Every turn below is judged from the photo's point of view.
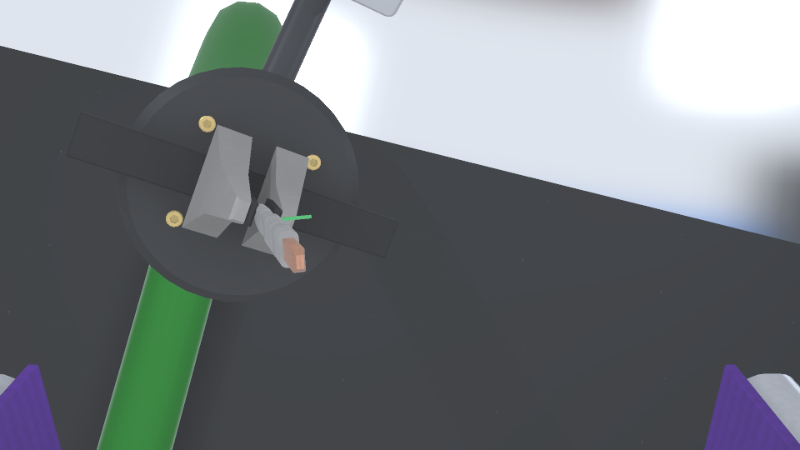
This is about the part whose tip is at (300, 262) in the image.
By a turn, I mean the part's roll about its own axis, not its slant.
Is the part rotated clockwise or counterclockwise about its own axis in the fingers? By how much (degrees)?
23° counterclockwise
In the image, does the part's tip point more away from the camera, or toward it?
Toward
